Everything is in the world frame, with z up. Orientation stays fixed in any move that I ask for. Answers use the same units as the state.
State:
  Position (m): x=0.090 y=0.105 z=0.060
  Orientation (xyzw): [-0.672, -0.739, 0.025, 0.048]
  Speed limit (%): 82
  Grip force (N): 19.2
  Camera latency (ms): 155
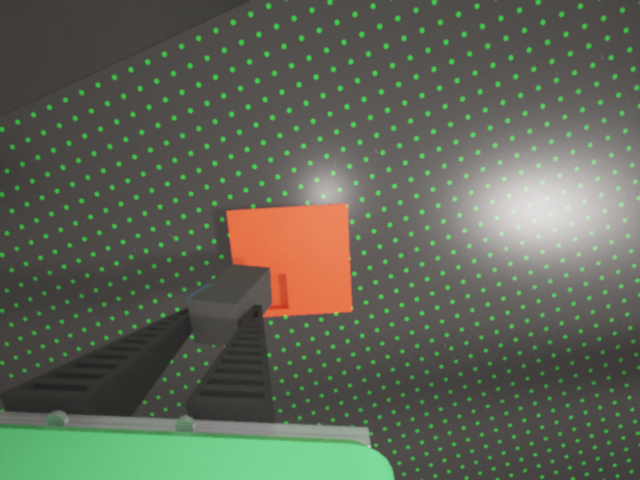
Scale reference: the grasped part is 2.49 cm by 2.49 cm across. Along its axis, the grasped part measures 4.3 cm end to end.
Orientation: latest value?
[-0.672, -0.739, 0.025, 0.048]
